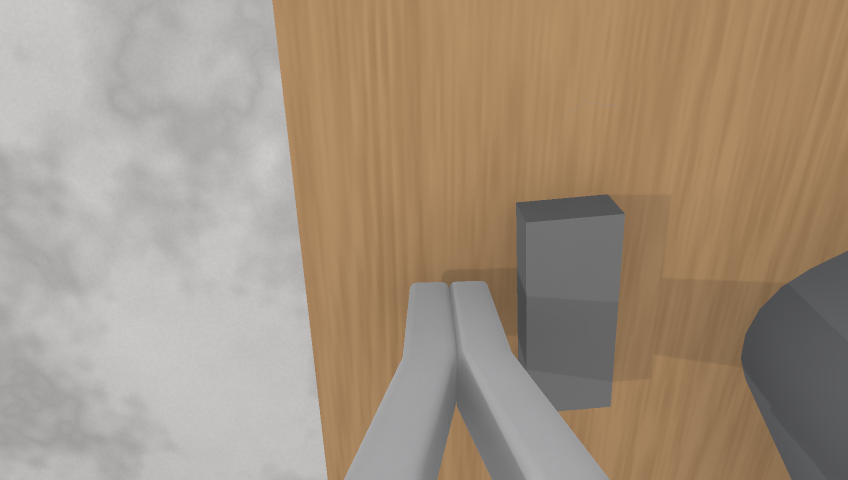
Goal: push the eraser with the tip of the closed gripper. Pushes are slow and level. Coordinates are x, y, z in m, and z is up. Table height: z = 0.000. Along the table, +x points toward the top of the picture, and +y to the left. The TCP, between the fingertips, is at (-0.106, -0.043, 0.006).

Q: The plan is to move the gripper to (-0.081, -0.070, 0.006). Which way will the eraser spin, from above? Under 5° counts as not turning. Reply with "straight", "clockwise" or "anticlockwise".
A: clockwise
